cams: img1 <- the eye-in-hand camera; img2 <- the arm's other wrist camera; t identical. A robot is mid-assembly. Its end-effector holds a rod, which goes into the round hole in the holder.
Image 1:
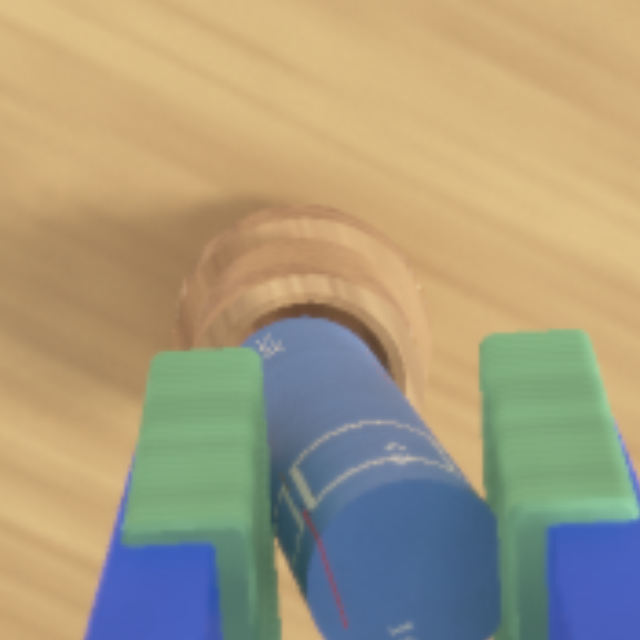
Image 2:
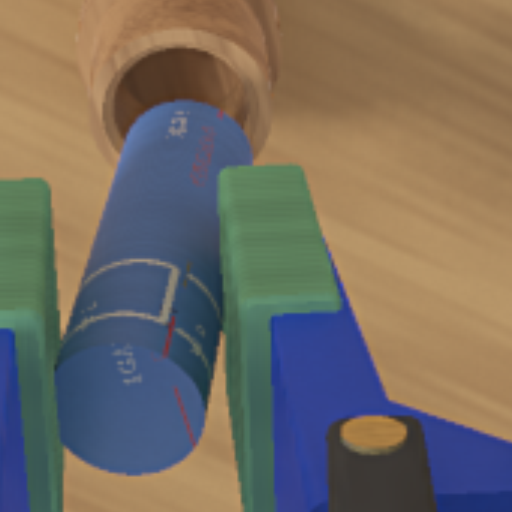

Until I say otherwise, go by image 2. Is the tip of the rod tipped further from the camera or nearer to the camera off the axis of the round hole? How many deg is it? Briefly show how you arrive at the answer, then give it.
Tip at [187, 158]
30 mm back along its center line: [152, 300]
If it were straight, that would be at [191, 301]
The difference has a component of 0.2 px nearer to the camera
At about 8.36 px/mm, that's 0.2 / 8.36 = 0.0 mm
Its rear end leans asin(0.0 / 30) = 0° that way
Answer: 0°

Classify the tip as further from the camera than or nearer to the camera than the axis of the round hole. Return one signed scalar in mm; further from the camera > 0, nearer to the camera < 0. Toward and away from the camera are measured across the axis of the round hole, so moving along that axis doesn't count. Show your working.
Image 2: tip at [187, 158], round hole at [180, 113]
Image 1: tip at [301, 397], round hole at [307, 389]
Let g be the gap along the axis, d the offset away from image 2's camera, and s the offset to the right in image 2
s ≈ 0.7 mm
In image 2 it looks 5.3 mm out along the axis: 0.46 g + 0.89 d = 5.3
In image 1 it looks 0.7 mm out along the axis: 0.27 g - 0.96 d - 0.05 s = 0.7
Solving: g = 8.4 mm, d = 1.6 mm
Answer: 1.6

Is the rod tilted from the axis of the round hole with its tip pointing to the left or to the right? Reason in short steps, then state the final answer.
Tip at [187, 158]
30 mm back along its center line: [152, 300]
If it were straight, that would be at [191, 301]
The difference has a component of 39.7 px to the left
At about 9.95 px/mm, that's 39.7 / 9.95 = 4.0 mm
Its rear end leans asin(4.0 / 30) = 8° that way, so its tip points to the right
Answer: Right

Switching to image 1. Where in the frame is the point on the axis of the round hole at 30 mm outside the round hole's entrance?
[318, 488]

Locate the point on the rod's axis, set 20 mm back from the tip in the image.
[340, 462]

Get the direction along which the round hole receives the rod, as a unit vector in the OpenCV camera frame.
[-0.01, -0.25, 0.97]

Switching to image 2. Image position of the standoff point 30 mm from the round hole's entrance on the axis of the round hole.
[183, 244]

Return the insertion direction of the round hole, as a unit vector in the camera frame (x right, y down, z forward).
[0.05, -0.49, 0.87]

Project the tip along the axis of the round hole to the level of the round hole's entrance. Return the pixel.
[186, 124]

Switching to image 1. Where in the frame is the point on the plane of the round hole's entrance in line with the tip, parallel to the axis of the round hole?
[299, 373]
